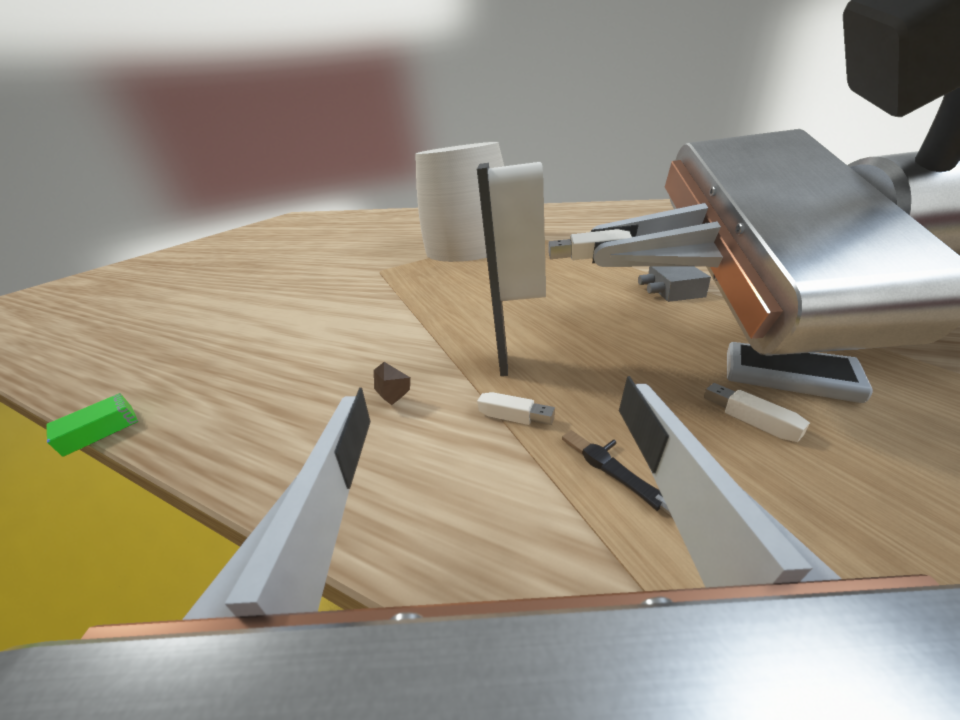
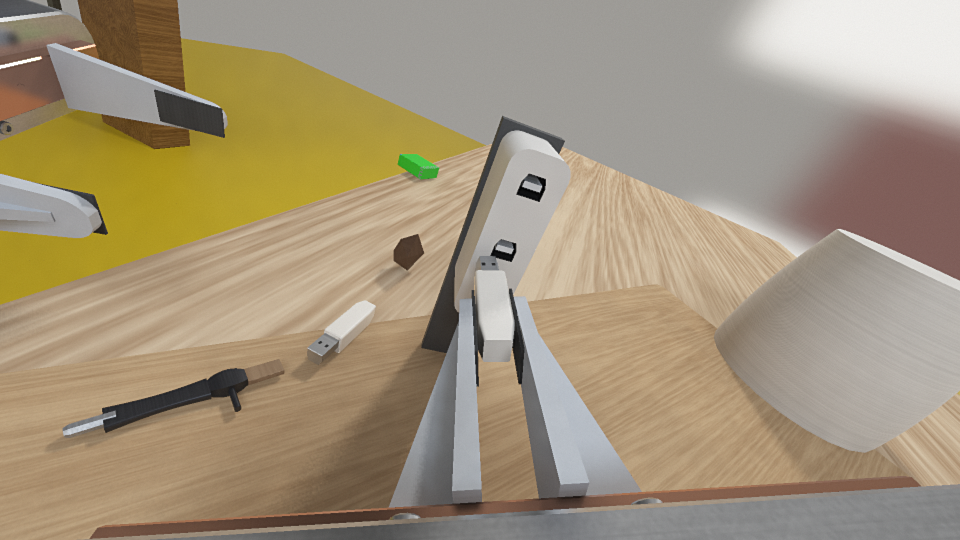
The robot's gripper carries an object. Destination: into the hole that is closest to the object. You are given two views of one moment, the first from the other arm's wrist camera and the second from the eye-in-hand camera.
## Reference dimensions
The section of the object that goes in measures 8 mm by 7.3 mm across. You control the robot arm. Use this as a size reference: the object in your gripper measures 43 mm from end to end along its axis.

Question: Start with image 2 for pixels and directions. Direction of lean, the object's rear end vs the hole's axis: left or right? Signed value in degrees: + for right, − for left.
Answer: 0

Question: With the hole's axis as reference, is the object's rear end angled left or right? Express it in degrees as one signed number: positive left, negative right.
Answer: 0

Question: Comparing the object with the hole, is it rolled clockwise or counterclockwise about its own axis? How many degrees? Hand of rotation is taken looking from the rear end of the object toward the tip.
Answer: Counterclockwise, 16°

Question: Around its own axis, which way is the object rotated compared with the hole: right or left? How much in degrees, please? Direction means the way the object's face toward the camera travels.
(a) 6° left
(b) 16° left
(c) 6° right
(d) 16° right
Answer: b

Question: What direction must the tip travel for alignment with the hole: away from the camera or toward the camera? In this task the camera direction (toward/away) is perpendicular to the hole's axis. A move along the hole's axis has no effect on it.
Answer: Toward

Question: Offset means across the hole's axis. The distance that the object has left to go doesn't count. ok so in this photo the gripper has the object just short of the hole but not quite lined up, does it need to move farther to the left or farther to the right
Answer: farther to the right

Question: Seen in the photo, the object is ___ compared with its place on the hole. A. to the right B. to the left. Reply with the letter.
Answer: B
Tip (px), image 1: (549, 249)
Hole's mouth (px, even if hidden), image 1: (543, 236)
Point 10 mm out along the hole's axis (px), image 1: (561, 234)
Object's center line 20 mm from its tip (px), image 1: (585, 246)
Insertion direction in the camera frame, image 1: [-0.99, 0.07, 0.10]
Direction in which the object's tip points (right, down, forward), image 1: [-0.99, 0.07, 0.10]
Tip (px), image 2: (486, 264)
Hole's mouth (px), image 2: (504, 250)
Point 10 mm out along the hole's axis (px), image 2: (507, 264)
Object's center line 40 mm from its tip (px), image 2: (496, 342)
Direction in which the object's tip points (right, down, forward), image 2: [-0.05, -0.55, 0.83]
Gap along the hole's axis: 2.7 mm
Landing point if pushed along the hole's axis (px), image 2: (486, 260)
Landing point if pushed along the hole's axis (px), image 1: (544, 250)
